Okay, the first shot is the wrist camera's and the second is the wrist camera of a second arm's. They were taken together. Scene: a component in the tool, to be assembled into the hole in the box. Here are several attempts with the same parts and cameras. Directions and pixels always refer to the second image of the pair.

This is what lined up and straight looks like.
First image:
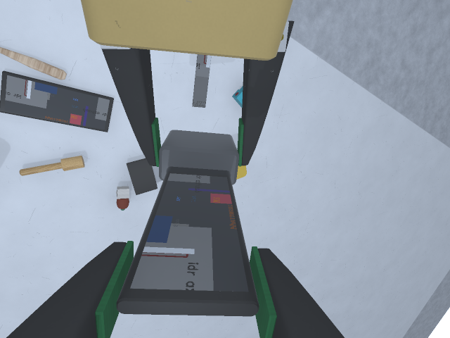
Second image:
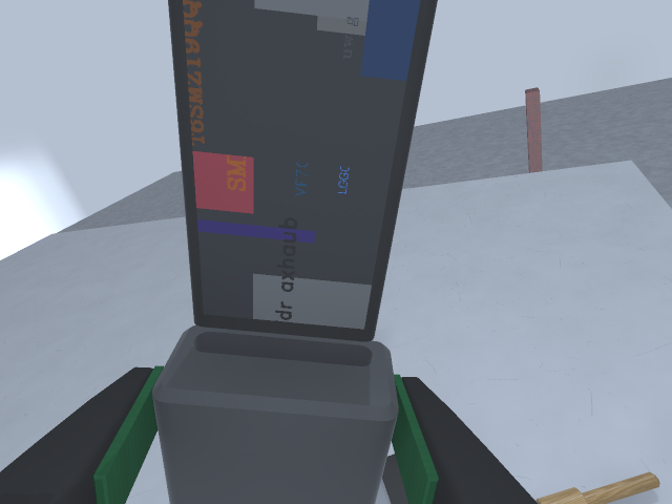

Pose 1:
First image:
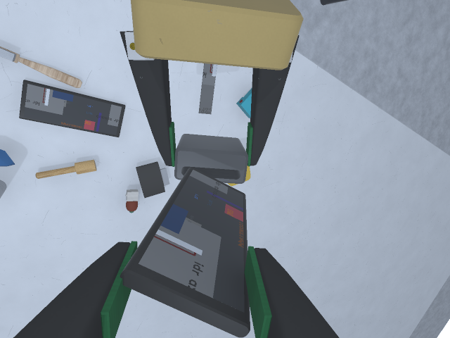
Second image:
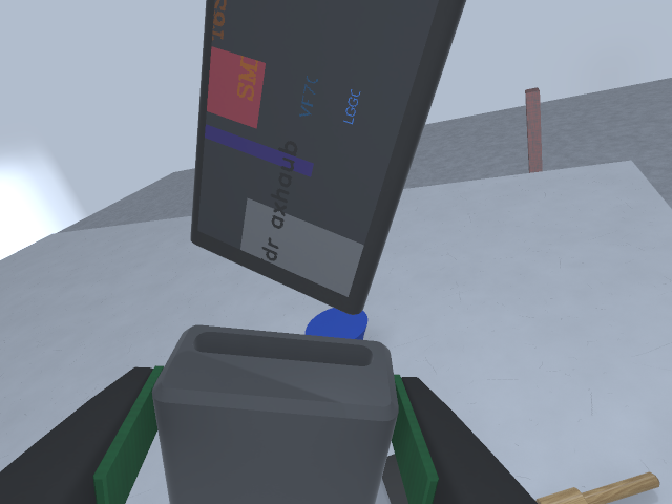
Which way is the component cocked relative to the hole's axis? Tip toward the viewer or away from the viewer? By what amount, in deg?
1.7 degrees away

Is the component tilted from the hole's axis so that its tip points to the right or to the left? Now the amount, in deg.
7.3 degrees left

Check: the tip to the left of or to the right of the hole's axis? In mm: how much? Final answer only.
3.8 mm left

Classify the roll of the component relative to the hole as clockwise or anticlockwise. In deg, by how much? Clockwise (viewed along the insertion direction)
21.6 degrees clockwise
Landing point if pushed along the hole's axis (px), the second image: (271, 347)

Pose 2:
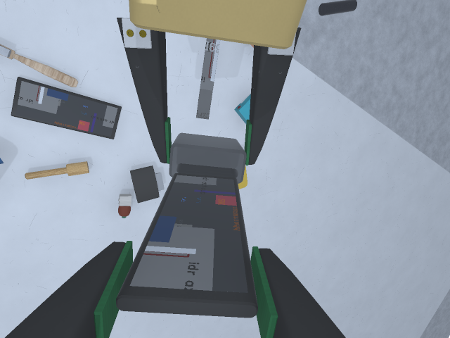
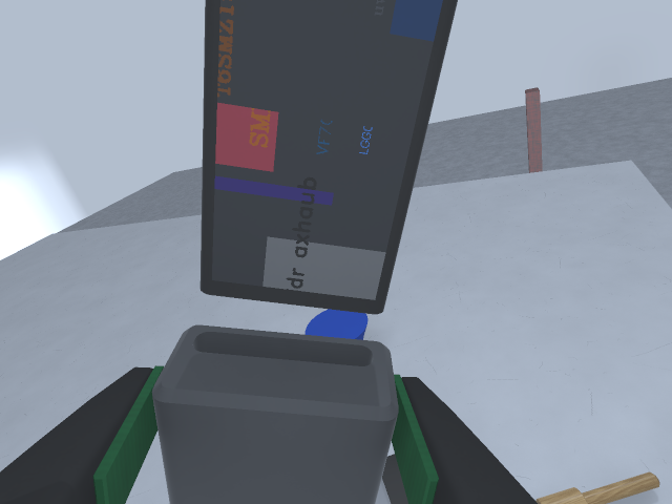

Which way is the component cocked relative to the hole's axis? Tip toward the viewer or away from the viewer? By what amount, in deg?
3.6 degrees toward

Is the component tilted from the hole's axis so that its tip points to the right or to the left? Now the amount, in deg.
3.2 degrees left

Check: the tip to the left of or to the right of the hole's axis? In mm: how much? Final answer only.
1.9 mm right

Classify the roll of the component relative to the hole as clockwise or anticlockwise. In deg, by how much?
2.0 degrees anticlockwise

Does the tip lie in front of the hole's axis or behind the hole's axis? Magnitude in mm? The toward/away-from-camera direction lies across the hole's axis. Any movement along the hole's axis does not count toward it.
1.9 mm behind
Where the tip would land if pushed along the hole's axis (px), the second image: (290, 344)

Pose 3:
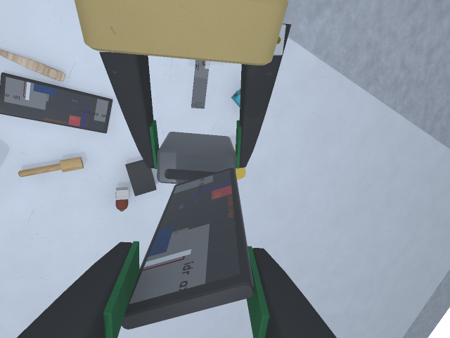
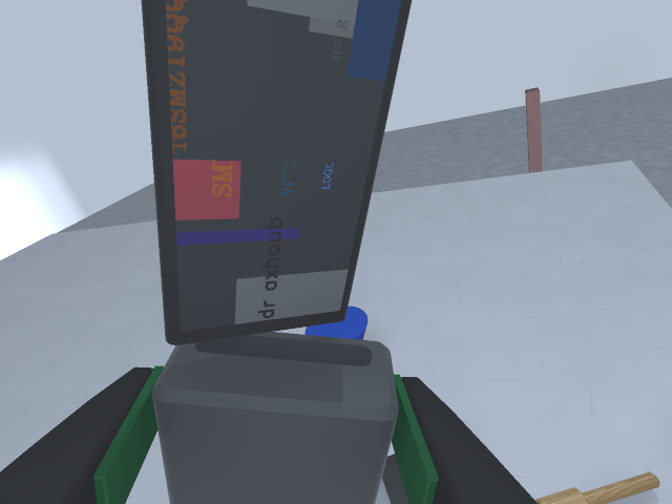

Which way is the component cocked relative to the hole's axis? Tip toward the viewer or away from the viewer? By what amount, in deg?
1.5 degrees away

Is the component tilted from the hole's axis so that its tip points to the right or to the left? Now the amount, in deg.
2.8 degrees left

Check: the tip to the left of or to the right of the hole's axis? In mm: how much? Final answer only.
6.4 mm left

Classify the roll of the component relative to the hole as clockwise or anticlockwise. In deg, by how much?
23.4 degrees anticlockwise

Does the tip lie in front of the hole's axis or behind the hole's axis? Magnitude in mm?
0.7 mm behind
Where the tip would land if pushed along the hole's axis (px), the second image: (262, 346)
